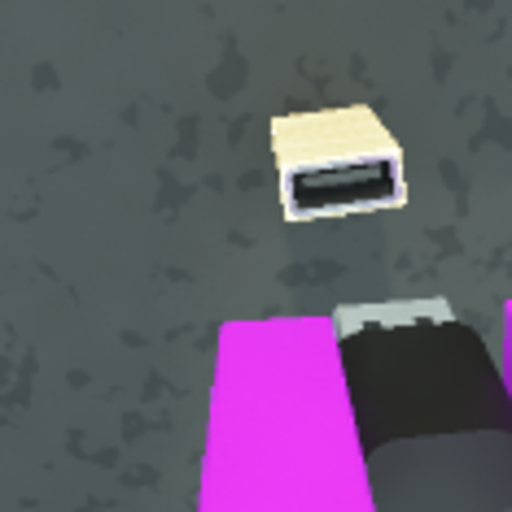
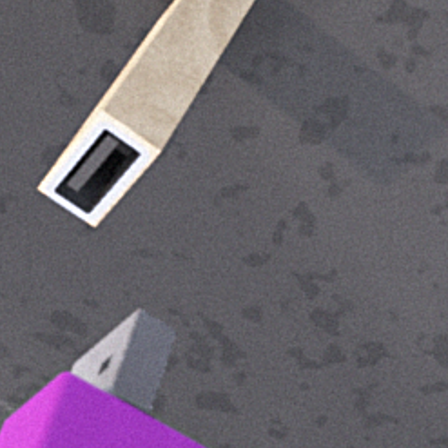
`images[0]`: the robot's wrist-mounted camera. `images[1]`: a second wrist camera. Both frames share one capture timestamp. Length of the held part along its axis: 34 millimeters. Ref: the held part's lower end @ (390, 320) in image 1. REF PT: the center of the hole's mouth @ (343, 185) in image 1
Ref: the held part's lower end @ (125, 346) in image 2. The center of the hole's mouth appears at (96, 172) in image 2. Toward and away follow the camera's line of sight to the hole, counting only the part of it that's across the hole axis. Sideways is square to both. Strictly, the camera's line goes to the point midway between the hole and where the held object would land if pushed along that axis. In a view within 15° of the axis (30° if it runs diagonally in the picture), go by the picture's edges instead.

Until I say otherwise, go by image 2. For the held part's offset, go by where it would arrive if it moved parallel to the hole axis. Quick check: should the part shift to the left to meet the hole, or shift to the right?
It should shift to the left.
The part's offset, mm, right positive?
11.6 mm
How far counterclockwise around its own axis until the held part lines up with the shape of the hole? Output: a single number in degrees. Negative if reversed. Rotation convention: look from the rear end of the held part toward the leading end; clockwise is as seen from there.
4
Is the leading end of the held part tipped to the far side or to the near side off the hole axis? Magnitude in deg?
1° to the near side
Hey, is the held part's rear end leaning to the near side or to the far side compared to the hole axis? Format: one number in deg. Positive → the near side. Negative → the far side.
-1
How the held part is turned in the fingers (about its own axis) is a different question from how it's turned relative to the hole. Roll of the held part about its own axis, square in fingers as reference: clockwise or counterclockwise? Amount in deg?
0°
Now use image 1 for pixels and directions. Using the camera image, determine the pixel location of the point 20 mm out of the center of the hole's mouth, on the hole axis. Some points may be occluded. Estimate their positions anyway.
(358, 221)
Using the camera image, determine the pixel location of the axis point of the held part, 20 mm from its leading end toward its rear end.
(419, 404)
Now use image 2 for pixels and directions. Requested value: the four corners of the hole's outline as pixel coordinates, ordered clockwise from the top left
(105, 127), (142, 153), (89, 215), (52, 191)
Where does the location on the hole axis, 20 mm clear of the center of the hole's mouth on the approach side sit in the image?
(19, 287)
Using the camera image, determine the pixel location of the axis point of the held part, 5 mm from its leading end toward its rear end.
(112, 383)
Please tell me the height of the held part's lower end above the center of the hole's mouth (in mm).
20.9
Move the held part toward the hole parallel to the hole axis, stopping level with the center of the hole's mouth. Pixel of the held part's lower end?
(193, 222)
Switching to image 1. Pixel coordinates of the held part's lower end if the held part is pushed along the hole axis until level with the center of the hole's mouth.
(370, 270)
